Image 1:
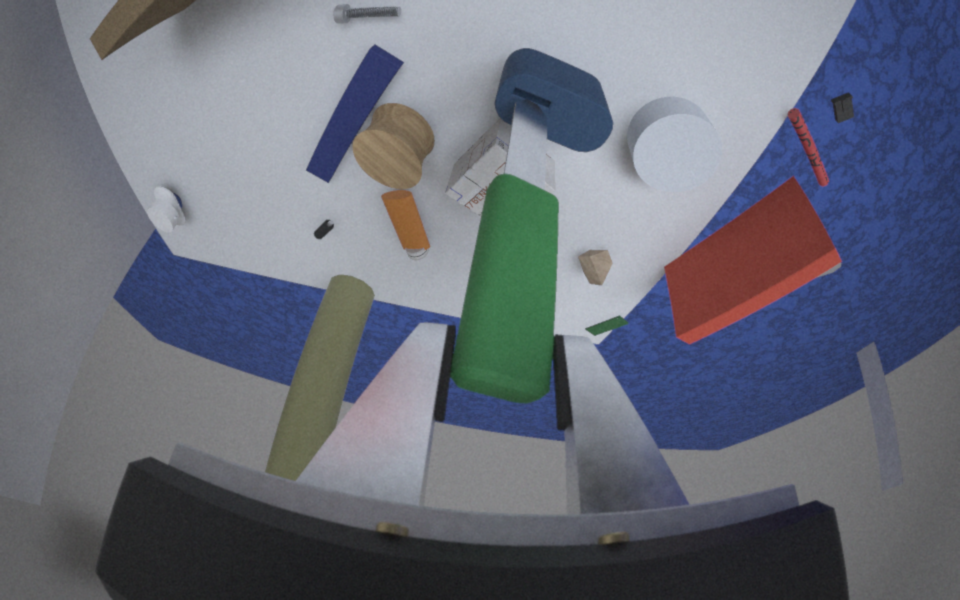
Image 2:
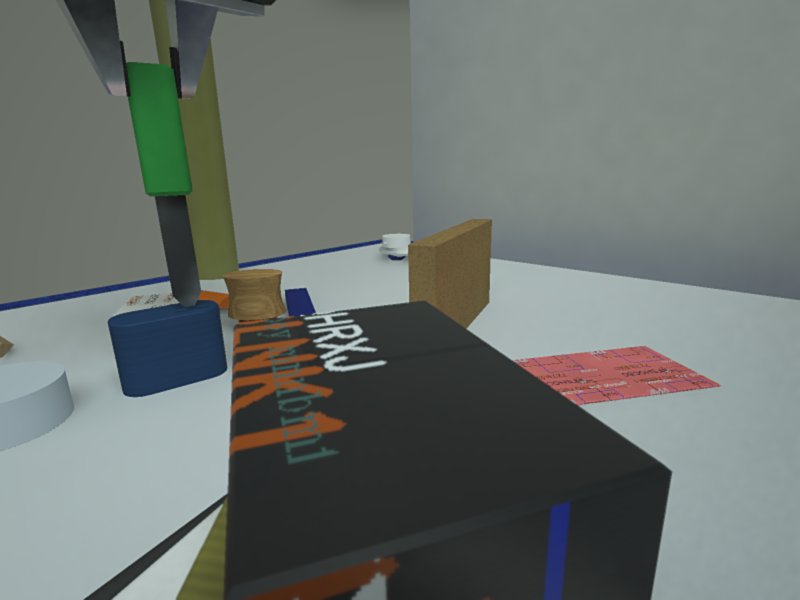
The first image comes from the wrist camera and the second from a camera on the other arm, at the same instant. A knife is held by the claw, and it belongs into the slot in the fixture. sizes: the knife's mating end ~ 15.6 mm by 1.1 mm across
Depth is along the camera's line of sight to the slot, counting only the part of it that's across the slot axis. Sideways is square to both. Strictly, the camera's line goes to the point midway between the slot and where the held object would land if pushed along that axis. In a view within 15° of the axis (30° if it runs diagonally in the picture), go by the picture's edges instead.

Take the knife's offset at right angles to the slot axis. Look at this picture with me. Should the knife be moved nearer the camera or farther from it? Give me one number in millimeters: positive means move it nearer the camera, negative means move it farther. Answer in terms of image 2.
+1.4 mm

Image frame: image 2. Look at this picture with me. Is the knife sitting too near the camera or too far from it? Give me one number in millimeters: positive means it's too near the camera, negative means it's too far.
-1.4 mm

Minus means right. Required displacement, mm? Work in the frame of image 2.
-1.0 mm

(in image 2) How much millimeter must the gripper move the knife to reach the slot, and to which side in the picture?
1.0 mm to the right

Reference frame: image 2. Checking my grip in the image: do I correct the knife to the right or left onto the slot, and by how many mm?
Right, 1.0 mm

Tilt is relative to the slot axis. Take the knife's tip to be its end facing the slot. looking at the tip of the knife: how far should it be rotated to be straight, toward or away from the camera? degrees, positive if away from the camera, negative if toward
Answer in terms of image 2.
+3°

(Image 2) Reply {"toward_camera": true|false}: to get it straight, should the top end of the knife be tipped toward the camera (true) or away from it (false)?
{"toward_camera": true}

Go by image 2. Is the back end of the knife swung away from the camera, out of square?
Yes
